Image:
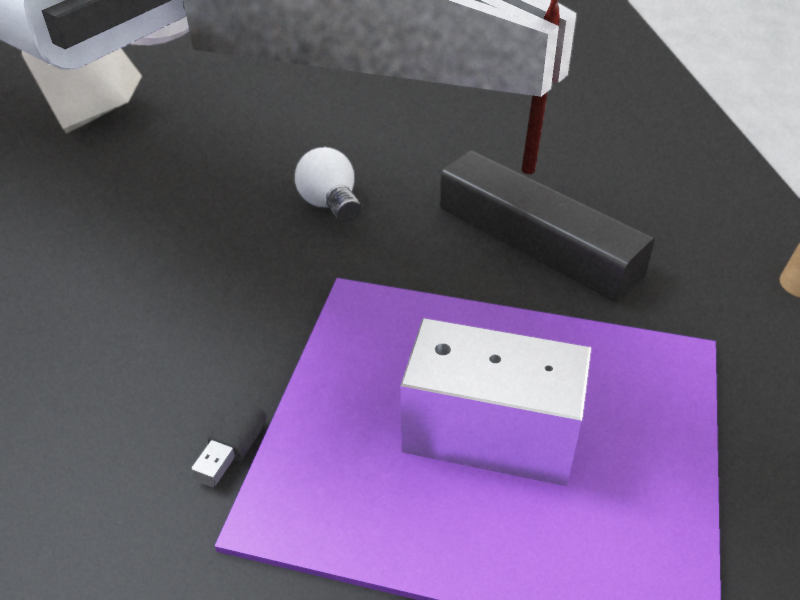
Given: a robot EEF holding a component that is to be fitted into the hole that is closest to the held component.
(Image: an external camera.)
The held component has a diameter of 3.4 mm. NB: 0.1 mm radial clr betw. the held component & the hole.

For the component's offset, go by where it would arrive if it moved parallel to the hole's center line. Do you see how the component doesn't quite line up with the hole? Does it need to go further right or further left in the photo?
It needs to go further left.
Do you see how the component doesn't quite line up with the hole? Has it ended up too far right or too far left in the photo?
It's ended up too far right.
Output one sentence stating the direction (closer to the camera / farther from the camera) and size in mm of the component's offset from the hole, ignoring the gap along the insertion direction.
The component is 2 mm closer to the camera.
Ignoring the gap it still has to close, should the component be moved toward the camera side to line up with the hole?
No
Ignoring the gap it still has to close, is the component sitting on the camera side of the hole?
Yes
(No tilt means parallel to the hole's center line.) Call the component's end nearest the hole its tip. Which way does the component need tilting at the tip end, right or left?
Right
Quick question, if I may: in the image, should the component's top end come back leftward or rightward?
It should come back 2° leftward.
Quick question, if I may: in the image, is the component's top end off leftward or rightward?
It is off 2° rightward.
